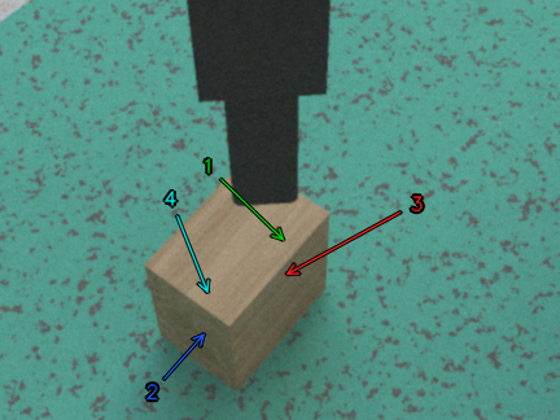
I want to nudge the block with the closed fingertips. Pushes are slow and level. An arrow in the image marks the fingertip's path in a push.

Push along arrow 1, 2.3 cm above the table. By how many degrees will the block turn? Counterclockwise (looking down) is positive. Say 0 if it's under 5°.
-33
